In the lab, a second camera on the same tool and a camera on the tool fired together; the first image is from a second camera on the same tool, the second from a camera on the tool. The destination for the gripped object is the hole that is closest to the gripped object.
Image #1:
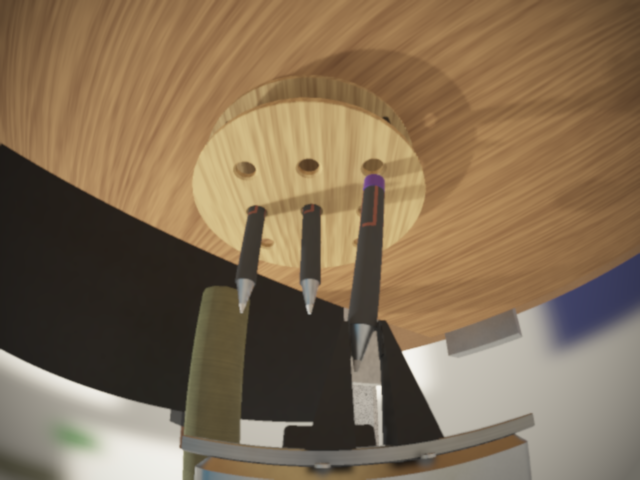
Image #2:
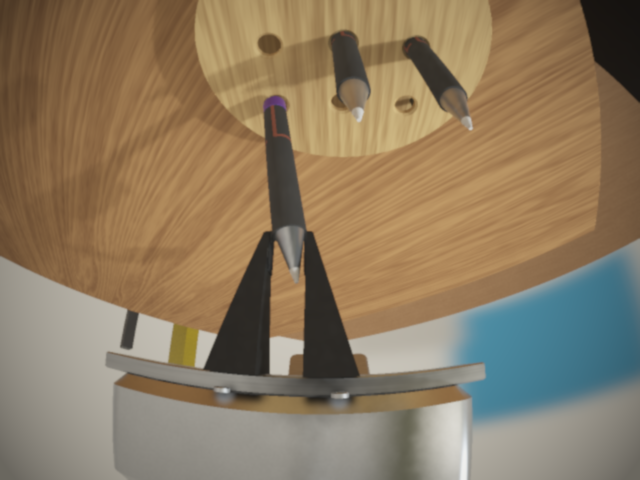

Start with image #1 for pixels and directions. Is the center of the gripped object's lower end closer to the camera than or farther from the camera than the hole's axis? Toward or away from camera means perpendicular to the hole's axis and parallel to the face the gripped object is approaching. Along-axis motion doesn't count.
Farther
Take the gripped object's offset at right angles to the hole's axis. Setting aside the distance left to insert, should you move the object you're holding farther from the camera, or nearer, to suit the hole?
Nearer
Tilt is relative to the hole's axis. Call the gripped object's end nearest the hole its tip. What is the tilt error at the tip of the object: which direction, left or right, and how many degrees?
Right, 9°
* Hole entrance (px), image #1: [373, 168]
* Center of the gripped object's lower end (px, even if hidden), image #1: [374, 180]
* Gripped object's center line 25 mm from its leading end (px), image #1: [372, 211]
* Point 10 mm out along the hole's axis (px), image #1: [376, 179]
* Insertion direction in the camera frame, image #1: [0.00, -0.81, 0.58]
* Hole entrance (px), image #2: [276, 105]
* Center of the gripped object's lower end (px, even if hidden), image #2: [274, 104]
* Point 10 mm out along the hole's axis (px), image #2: [274, 114]
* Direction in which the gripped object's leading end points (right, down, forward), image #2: [-0.17, -0.84, 0.51]
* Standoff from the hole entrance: 0.0065 m
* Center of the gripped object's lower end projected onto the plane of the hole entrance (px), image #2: [275, 99]
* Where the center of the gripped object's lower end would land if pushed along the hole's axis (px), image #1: [373, 173]
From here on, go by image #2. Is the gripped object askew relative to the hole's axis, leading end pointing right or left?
Left
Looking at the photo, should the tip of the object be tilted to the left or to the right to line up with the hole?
To the right.
